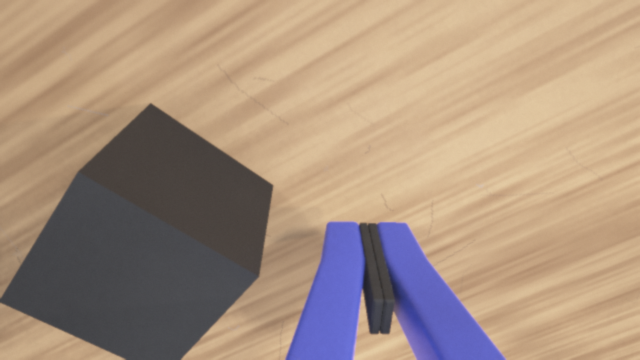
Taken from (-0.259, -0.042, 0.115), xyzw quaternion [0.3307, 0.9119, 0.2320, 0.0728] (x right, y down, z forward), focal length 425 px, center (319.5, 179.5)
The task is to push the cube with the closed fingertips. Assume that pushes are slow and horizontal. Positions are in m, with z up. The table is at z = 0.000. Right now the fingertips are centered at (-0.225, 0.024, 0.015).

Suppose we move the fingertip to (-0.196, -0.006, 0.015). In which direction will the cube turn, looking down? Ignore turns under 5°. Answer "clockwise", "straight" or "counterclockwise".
counterclockwise
